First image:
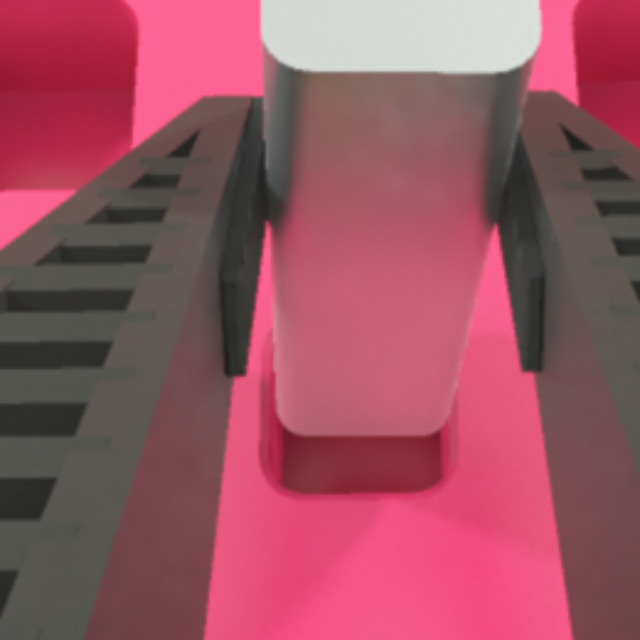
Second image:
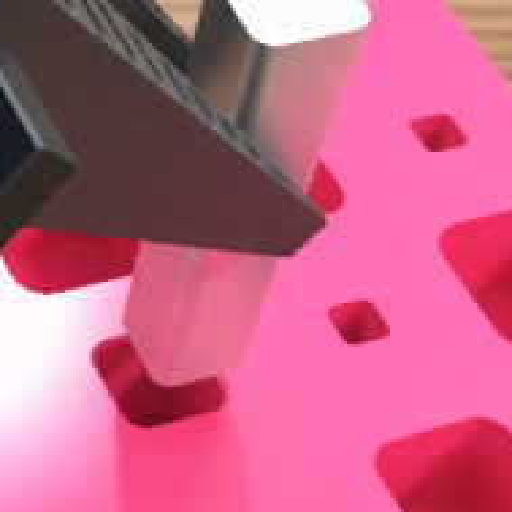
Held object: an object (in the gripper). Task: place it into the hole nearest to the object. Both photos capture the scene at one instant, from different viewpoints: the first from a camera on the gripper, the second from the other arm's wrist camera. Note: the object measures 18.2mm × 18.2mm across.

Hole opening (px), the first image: [358, 403]
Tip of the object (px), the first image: [363, 353]
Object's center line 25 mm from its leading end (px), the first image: [372, 256]
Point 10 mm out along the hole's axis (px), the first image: [356, 372]
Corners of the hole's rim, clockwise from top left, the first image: [270, 321], [445, 318], [451, 490], [267, 492]
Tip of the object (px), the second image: [183, 338]
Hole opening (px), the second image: [161, 374]
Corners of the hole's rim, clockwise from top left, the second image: [89, 348], [187, 322], [234, 401], [133, 429]
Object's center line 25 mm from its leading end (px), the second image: [214, 239]
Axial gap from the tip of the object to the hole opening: 9.5 mm
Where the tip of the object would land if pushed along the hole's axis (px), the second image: [174, 374]
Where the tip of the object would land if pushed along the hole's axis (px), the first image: [364, 383]
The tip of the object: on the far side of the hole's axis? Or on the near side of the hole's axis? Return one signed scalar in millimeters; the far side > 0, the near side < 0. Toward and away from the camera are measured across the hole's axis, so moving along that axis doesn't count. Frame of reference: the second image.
0.8
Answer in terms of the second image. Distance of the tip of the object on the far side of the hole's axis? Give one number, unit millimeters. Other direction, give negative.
0.8
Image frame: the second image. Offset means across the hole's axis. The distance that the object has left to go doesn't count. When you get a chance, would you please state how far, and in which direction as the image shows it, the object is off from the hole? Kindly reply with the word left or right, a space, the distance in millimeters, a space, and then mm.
right 2.3 mm
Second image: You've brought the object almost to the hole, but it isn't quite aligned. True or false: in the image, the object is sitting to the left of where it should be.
False
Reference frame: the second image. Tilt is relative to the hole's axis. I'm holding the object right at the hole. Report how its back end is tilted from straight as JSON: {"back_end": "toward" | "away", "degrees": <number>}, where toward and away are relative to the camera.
{"back_end": "toward", "degrees": 2.1}
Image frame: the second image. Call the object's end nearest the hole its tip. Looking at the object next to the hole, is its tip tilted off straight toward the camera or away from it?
Its tip is tilted off away from the camera.
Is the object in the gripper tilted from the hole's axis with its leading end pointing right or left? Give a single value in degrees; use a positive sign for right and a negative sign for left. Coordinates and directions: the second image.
-1.9
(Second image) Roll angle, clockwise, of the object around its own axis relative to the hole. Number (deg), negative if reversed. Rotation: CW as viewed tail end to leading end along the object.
0.0
